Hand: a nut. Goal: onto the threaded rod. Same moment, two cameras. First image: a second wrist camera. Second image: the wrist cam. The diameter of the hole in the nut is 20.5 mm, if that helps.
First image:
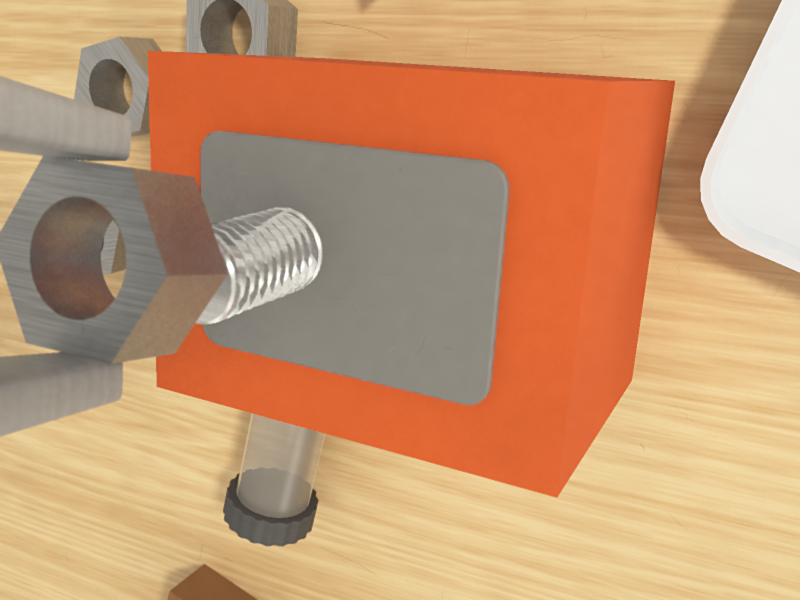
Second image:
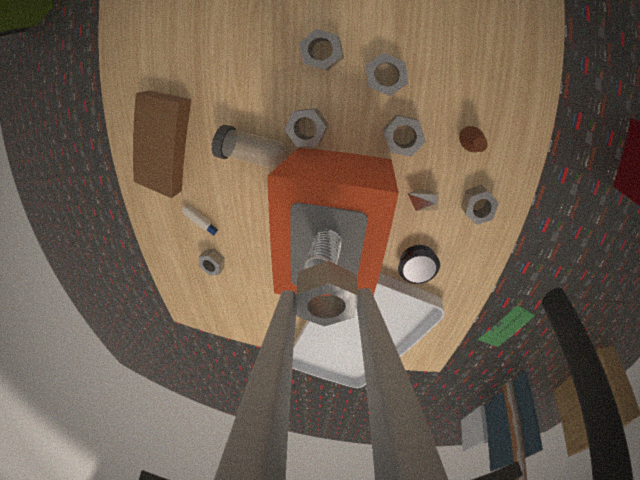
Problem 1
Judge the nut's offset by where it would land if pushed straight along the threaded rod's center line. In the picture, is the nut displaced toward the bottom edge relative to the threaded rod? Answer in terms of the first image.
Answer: No
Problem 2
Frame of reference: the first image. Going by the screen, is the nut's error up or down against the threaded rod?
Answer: The error is up on the screen.
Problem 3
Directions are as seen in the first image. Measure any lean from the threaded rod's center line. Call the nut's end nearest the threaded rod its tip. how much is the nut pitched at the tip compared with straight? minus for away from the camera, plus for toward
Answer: -7°
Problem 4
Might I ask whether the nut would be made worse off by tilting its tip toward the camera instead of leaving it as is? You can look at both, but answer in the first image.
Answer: No
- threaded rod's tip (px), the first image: x=194, y=278
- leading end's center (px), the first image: x=144, y=258
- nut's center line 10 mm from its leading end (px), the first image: x=106, y=258
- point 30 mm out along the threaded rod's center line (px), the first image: x=77, y=315
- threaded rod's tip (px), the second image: x=319, y=270
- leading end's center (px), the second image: x=325, y=284
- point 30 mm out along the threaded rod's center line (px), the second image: x=308, y=305
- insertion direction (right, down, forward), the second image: [0.19, -0.54, 0.82]
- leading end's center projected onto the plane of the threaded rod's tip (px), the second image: x=329, y=270
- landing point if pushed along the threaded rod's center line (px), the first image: x=189, y=246
